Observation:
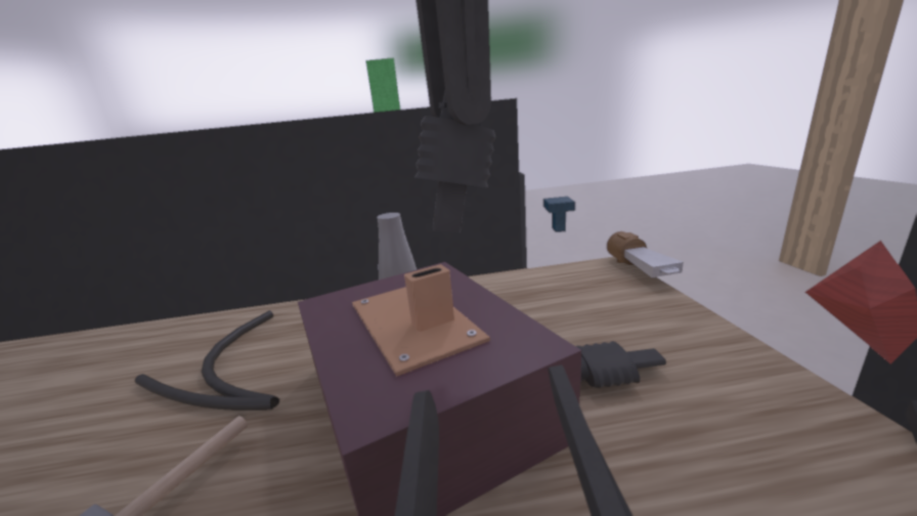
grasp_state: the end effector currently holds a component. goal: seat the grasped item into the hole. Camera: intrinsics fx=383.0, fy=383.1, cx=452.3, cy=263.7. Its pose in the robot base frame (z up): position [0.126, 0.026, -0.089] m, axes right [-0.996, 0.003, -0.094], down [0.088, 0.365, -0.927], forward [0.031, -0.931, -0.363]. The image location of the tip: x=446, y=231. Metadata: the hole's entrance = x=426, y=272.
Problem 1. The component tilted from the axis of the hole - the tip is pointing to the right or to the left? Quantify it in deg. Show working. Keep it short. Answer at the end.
Tip at x=446, y=231
30 mm back along its center line: x=456, y=154
If it were straight, that would be at x=438, y=154
The difference has a component of 18.7 px to the right
At about 2.63 px/mm, that's 18.7 / 2.63 = 7.1 mm
Its back end leans asin(7.1 / 30) = 14° that way, so its tip points to the left
Answer: Left, 14 deg

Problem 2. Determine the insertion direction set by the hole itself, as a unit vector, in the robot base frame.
[0.00, 0.00, -1.00]

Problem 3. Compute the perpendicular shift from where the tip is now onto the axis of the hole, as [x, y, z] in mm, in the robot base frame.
[10.5, -4.5, 0.0]

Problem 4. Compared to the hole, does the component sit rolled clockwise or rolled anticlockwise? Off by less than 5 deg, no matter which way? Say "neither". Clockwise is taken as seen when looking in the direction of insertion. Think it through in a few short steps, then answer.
Across its tip, its midline runs from x=433, y=230 to x=459, y=232
Matched to the hole, that would run from x=433, y=230 to x=459, y=232
So it's rolled about 0°
Answer: neither

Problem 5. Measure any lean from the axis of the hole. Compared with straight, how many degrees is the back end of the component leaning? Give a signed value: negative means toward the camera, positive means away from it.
+8°

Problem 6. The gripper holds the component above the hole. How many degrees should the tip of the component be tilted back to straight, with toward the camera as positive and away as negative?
-8°

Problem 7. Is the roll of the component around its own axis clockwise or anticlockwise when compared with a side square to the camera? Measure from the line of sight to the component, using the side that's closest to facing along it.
Anticlockwise

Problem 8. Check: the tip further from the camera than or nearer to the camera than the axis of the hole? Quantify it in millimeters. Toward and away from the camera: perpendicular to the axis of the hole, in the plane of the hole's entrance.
Nearer, 5.3 mm
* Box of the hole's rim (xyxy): [412, 268, 441, 277]
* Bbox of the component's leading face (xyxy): [432, 229, 459, 232]
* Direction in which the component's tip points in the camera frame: [-0.13, 0.97, 0.21]
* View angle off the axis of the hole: 68 deg
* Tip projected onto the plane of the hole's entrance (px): x=451, y=274
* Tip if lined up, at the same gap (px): x=421, y=230
